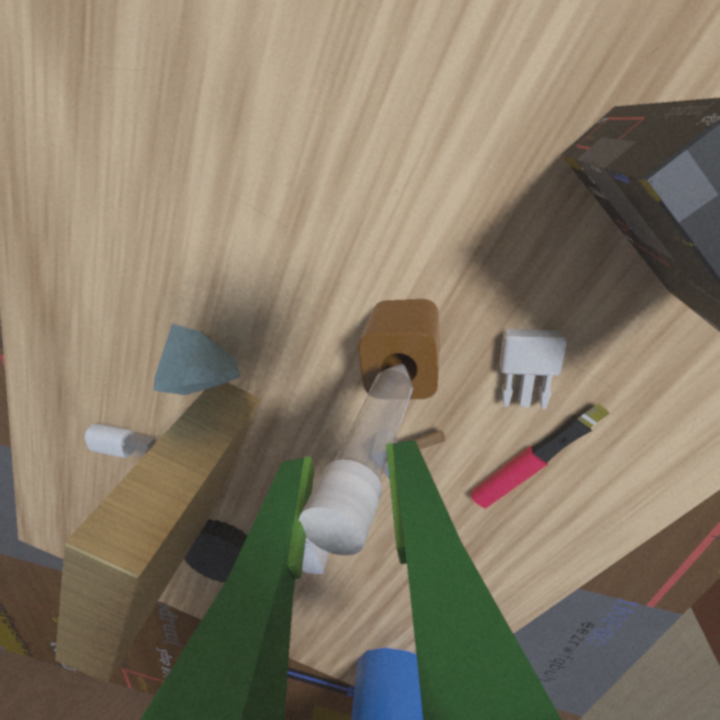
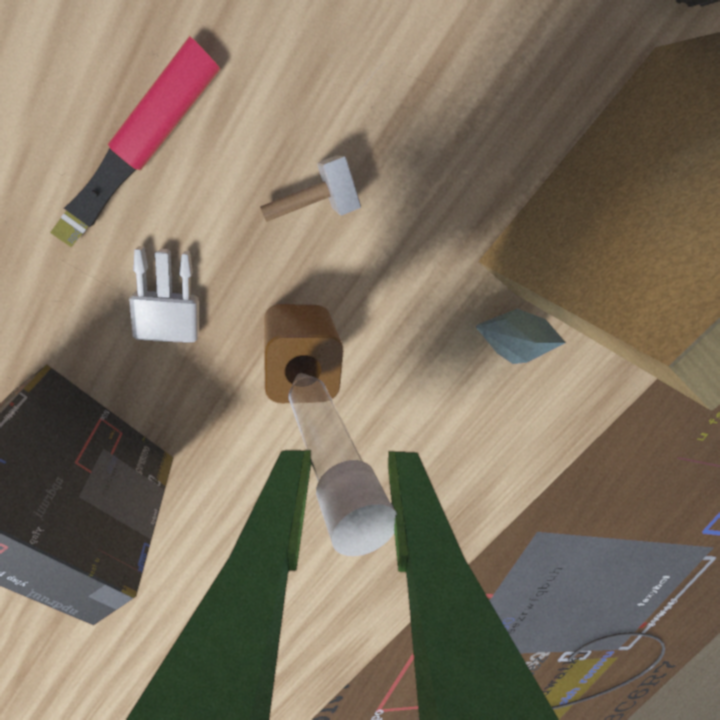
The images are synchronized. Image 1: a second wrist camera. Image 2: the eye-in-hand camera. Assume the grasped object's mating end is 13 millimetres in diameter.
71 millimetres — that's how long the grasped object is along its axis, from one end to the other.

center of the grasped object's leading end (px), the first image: (400, 368)
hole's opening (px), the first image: (399, 368)
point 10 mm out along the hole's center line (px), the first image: (396, 383)
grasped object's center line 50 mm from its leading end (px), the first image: (359, 466)
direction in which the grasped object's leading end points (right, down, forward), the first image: [0.30, -0.49, 0.82]
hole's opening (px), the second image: (303, 371)
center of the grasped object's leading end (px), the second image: (300, 377)
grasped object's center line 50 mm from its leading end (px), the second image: (339, 468)
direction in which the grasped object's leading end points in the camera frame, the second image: [-0.33, -0.44, 0.84]
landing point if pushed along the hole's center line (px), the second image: (300, 374)
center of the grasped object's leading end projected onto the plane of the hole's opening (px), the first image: (401, 365)
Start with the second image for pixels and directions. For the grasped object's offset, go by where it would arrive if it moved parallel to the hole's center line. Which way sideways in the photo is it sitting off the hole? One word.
left
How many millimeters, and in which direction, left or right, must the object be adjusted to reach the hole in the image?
1.2 mm, right
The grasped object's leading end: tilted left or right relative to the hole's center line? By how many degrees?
left, 7°
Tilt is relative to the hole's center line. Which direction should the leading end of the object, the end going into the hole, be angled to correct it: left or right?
right
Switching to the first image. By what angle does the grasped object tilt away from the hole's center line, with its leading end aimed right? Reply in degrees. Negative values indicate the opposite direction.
6
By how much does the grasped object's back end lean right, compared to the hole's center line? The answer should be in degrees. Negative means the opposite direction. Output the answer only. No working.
-6
